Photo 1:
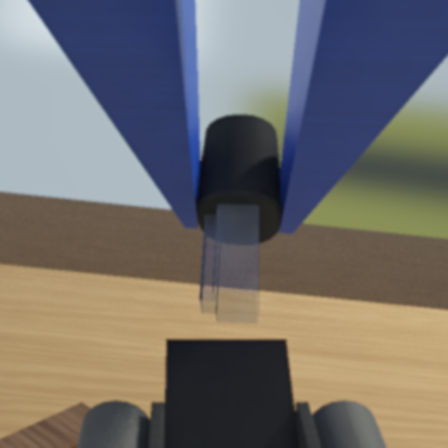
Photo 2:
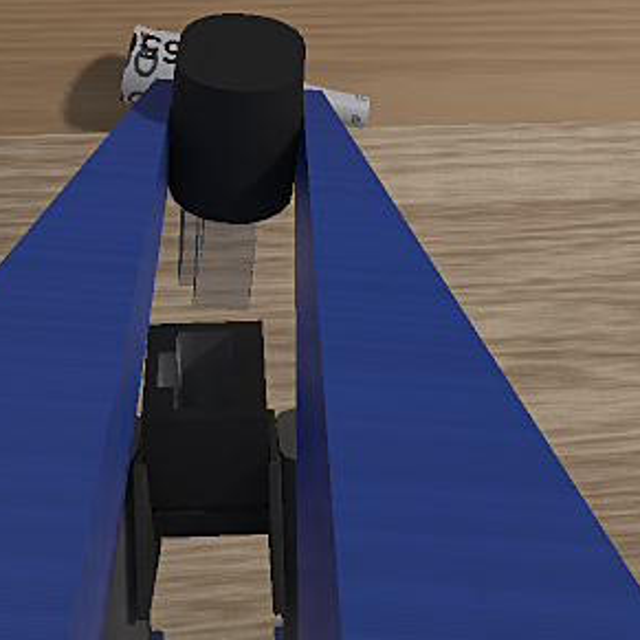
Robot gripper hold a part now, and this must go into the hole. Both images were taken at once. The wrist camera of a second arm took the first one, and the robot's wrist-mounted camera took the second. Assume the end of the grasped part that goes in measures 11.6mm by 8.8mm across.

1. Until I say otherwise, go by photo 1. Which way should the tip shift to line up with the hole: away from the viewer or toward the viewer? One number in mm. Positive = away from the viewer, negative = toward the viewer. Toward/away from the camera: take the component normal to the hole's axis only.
-6
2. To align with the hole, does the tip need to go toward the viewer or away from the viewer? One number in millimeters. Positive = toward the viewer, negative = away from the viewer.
6
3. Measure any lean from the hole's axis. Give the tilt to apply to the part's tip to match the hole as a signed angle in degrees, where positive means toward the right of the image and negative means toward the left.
+5°
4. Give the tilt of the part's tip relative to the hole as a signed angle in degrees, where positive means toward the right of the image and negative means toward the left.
-5°
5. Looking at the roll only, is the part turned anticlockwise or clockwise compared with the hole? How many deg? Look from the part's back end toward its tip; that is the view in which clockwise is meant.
clockwise, 6°
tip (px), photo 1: [236, 309]
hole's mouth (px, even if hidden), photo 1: [222, 358]
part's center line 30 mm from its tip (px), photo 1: [240, 151]
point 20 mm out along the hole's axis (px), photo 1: [217, 224]
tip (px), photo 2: [224, 276]
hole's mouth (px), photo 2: [204, 368]
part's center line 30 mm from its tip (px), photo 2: [240, 66]
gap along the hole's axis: 9 mm
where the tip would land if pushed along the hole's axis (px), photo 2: [227, 329]
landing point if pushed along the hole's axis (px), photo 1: [240, 372]
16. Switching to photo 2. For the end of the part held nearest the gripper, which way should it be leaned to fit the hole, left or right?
left
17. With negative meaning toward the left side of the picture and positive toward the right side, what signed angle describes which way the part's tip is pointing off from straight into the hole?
-5°
